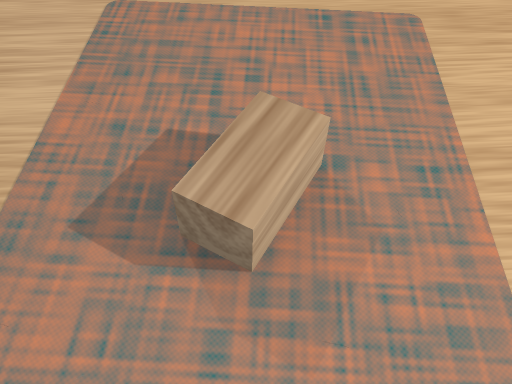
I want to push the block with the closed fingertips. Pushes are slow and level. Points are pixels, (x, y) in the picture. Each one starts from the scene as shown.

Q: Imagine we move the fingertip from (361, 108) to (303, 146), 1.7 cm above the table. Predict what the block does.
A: It slides along with almost no turn.

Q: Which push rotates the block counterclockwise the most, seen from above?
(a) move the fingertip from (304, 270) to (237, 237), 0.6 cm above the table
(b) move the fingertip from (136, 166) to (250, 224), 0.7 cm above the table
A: (b)

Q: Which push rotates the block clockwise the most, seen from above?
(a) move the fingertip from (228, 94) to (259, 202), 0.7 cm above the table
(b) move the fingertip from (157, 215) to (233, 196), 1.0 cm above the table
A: (a)

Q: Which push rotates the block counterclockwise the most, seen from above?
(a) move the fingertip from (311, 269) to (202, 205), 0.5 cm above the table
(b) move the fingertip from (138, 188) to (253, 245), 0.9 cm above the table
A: (b)
